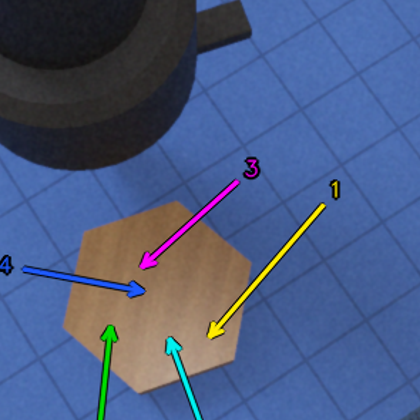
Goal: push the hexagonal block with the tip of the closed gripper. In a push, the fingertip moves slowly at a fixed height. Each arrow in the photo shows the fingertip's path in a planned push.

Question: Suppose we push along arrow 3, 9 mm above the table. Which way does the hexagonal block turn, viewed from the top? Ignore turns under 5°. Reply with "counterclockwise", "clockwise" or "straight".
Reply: counterclockwise
